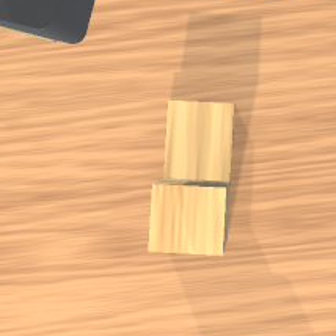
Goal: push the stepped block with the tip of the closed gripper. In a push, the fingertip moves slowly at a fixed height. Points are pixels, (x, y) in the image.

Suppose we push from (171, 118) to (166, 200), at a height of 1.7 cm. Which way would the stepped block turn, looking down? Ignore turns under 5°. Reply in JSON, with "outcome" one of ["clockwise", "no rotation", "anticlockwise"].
{"outcome": "anticlockwise"}
